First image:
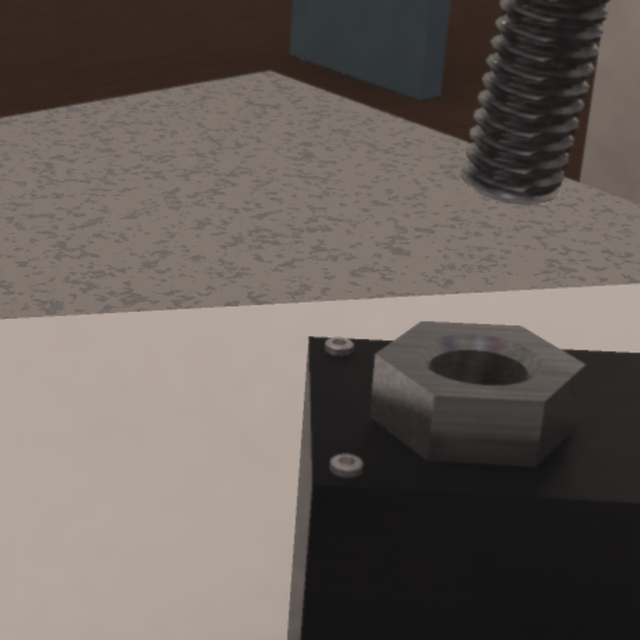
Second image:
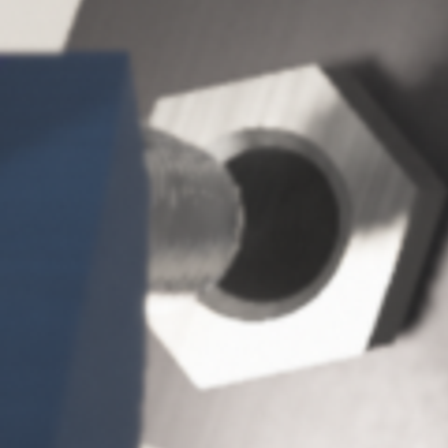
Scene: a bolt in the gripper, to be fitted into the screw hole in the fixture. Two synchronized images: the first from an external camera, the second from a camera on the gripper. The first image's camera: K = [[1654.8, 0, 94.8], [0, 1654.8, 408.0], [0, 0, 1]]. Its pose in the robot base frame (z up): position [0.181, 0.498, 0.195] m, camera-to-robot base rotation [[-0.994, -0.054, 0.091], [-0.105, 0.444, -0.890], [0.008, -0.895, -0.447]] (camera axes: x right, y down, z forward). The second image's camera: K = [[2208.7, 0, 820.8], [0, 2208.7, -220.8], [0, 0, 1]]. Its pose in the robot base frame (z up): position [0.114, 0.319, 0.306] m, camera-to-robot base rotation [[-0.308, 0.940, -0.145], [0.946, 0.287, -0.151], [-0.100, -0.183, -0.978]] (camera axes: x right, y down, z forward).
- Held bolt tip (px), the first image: (508, 185)
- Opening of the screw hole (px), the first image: (479, 359)
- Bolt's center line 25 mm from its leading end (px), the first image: (548, 31)
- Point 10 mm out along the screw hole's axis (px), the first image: (486, 303)
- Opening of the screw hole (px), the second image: (258, 224)
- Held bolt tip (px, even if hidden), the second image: (158, 224)
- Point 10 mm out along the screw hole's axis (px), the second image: (222, 225)
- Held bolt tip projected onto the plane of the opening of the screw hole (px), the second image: (274, 220)
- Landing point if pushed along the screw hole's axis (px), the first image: (486, 363)

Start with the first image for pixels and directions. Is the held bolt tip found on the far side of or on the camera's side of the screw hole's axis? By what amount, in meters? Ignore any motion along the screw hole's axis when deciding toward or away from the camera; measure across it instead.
Camera's side, 0.0014 m

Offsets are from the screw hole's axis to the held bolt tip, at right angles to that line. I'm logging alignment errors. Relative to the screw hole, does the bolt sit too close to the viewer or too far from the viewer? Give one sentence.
It sits too close to the viewer.

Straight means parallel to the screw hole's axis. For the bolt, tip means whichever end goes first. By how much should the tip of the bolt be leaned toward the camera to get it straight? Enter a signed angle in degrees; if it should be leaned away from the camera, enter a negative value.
3°

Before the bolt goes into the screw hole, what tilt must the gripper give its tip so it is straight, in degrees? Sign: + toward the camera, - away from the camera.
+3°

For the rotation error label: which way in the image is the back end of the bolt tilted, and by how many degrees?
Right, 7°

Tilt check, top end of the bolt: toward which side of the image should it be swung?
Left

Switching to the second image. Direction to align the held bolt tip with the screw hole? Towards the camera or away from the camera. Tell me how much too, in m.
Away, 0.0018 m

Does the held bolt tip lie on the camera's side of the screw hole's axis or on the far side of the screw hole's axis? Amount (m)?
Camera's side, 0.0018 m

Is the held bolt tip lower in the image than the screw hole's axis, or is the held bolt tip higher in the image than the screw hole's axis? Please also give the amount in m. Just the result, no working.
Higher, 0.0003 m

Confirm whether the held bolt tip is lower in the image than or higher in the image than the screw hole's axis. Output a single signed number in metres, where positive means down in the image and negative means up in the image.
-0.0003
